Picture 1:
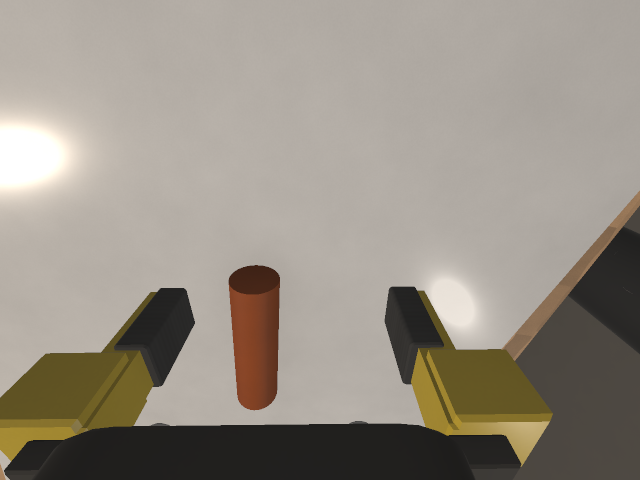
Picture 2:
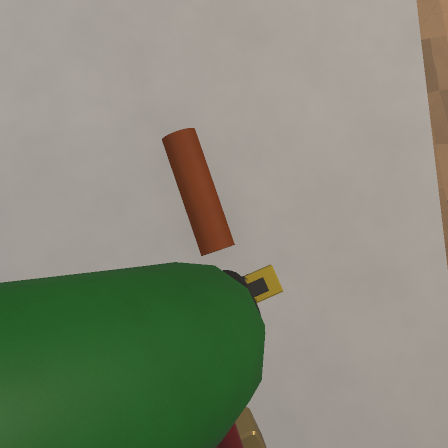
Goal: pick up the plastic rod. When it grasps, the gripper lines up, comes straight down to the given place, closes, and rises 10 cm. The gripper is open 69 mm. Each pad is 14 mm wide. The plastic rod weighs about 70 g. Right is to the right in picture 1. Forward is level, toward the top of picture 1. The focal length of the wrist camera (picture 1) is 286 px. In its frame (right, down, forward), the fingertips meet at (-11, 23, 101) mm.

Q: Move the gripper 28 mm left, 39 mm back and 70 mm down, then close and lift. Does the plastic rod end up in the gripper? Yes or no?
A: Yes

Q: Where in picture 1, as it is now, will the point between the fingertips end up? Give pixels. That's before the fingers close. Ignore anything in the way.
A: (257, 281)
